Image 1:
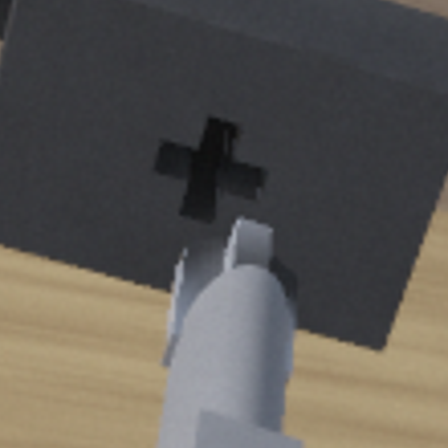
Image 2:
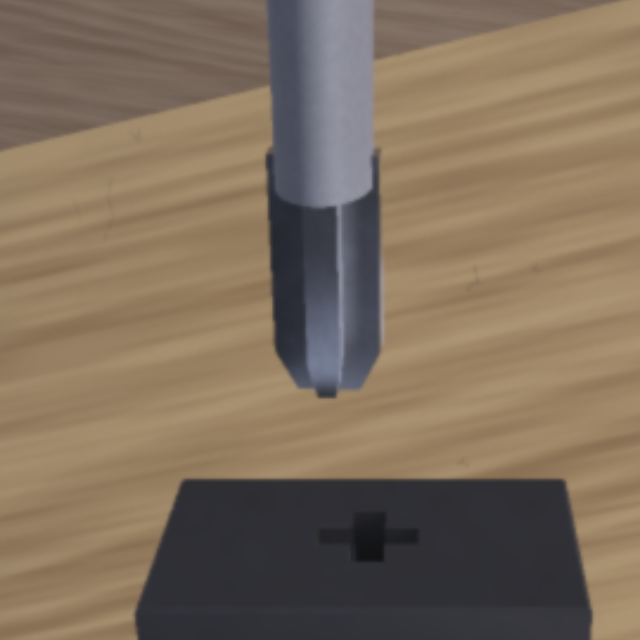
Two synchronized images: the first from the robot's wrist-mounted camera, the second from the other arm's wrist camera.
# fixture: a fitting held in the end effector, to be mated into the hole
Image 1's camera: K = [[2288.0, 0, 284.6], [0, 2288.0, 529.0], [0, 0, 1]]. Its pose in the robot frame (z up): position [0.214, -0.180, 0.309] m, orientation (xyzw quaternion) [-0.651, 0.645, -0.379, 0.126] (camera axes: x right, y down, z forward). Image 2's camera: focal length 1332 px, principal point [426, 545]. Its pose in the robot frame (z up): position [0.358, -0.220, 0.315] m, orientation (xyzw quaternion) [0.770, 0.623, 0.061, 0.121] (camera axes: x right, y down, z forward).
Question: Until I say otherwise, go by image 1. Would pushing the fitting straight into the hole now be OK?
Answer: No. Shift the fitting 3.5 mm left and 0.8 mm toward the camera. Then slide it straight in.
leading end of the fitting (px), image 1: [238, 254]
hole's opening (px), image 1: [210, 171]
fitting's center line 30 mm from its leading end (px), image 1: [223, 402]
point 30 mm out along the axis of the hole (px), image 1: [196, 298]
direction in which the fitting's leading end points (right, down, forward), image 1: [0.03, -0.51, 0.86]
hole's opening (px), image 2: [368, 536]
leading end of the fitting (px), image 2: [330, 386]
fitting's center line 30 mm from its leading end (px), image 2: [322, 82]
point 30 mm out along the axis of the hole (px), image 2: [361, 269]
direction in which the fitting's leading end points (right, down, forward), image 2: [-0.01, 0.87, 0.49]
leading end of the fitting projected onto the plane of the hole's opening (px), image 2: [335, 535]
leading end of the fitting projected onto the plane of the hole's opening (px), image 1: [244, 182]
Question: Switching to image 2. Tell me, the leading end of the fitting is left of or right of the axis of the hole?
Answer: left
